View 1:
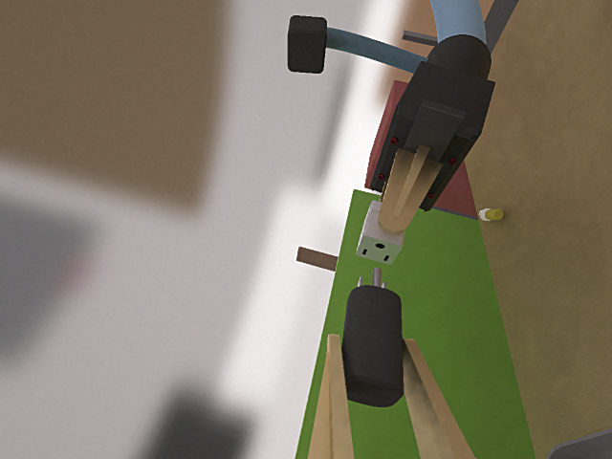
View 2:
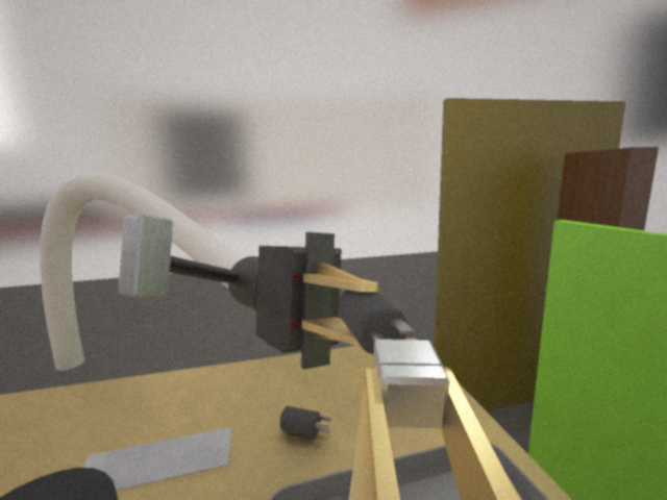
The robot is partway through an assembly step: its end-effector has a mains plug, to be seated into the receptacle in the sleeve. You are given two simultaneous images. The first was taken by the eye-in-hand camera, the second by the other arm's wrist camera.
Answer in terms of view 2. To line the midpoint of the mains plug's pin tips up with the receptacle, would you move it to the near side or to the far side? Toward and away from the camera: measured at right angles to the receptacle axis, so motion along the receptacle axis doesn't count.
Near side
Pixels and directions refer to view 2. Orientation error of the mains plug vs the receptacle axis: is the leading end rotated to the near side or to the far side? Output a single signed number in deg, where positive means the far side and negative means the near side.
0
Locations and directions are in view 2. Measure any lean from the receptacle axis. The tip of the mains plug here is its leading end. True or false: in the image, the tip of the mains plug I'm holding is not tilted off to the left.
True
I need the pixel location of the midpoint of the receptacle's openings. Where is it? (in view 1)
(377, 250)
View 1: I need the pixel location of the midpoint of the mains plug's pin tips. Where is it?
(374, 276)
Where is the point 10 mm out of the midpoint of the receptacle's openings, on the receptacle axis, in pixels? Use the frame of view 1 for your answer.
(374, 266)
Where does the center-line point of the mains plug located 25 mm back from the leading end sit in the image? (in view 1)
(372, 317)
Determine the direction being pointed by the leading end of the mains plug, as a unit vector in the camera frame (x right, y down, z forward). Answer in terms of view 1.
[0.20, -0.67, 0.71]
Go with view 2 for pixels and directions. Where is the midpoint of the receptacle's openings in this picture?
(401, 362)
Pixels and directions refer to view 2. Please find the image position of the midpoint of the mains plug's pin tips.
(396, 345)
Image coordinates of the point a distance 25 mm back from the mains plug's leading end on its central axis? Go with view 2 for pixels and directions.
(377, 325)
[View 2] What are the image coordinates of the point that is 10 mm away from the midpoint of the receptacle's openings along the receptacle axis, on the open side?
(397, 349)
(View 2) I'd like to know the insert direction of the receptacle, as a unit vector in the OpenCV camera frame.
[-0.02, 0.26, -0.97]
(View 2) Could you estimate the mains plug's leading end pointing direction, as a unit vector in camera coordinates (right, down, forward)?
[0.24, 0.17, -0.96]
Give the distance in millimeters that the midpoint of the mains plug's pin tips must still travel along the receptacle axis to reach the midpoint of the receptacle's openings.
15.4 mm
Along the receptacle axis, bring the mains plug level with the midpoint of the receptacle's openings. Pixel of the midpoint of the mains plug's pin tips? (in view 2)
(402, 365)
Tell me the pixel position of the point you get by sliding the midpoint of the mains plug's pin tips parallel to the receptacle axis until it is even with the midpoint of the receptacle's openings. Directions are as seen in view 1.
(379, 252)
